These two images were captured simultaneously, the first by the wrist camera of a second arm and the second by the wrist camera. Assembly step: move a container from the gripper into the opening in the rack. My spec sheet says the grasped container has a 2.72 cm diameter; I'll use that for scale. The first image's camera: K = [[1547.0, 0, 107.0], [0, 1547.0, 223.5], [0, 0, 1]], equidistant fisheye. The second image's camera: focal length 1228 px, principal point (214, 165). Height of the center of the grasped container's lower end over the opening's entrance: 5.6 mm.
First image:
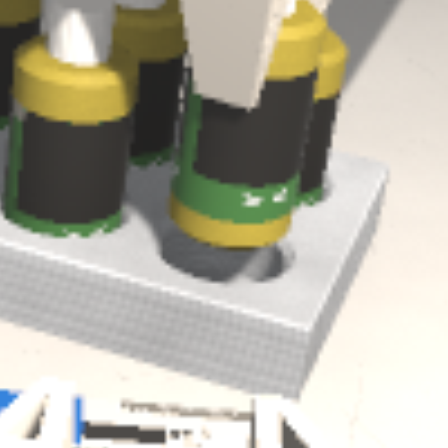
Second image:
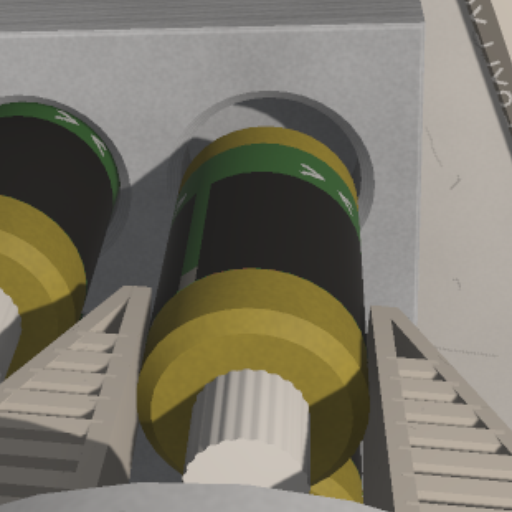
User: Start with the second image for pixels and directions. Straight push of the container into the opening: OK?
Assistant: Yes. It's lined up and straight, so push it straight in.
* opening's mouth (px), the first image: (222, 245)
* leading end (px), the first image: (227, 223)
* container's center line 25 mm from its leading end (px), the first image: (244, 121)
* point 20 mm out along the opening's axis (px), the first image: (235, 165)
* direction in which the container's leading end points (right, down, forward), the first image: [-0.10, 0.87, 0.49]
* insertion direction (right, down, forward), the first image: [-0.10, 0.87, 0.49]
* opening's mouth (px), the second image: (270, 186)
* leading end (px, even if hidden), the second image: (267, 201)
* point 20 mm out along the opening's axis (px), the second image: (265, 252)
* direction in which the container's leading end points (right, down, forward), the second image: [0.07, -0.45, 0.89]
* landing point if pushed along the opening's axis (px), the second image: (269, 184)
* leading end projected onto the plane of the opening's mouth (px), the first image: (224, 245)
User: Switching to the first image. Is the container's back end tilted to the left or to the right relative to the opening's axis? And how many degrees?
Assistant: 0°
